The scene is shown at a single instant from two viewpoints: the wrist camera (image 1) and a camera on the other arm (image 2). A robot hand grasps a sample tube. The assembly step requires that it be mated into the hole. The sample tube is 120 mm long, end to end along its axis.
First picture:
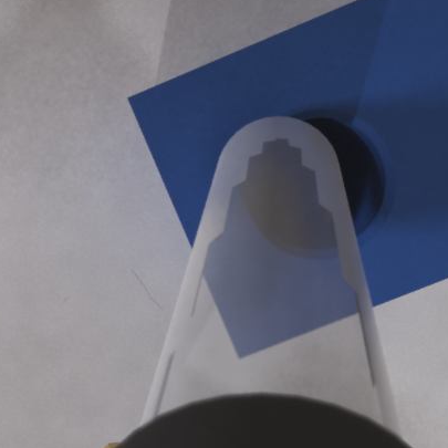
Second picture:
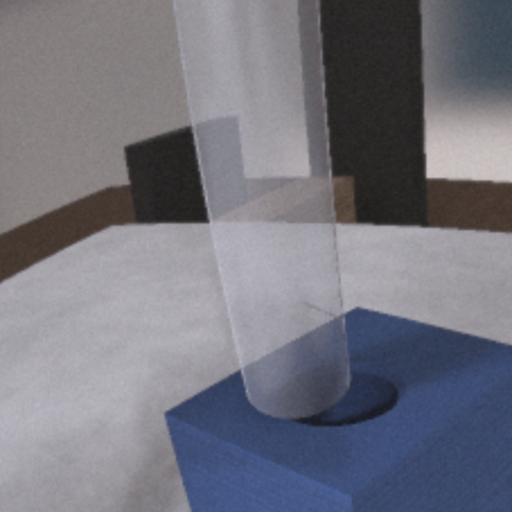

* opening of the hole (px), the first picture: (320, 186)
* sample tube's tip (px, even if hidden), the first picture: (277, 176)
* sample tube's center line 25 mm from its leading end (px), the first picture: (276, 215)
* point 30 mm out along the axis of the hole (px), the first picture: (343, 206)
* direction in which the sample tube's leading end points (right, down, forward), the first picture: [0.09, -0.40, 0.91]
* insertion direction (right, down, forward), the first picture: [0.00, -0.23, 0.97]
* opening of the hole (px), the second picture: (340, 391)
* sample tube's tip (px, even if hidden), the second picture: (298, 385)
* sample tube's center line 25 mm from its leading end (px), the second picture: (285, 305)
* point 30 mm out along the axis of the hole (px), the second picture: (328, 285)
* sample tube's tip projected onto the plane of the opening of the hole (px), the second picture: (300, 399)
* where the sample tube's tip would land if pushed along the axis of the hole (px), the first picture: (276, 173)
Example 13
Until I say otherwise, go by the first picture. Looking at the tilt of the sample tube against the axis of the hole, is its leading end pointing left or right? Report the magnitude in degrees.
5° right
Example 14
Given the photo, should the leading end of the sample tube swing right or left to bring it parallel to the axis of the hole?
left
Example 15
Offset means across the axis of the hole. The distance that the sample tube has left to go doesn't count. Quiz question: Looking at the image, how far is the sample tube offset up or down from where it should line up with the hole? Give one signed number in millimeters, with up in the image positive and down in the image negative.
+2.8 mm
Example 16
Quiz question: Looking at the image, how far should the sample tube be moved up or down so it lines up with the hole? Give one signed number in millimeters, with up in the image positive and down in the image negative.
-2.8 mm
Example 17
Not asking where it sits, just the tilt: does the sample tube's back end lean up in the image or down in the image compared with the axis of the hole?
down
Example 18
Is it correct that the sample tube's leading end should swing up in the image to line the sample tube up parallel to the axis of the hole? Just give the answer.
no
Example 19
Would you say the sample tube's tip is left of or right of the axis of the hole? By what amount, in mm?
10.3 mm left
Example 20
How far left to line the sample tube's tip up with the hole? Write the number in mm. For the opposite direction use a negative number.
-10.3
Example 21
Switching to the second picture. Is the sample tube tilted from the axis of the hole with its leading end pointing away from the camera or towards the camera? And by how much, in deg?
12° away
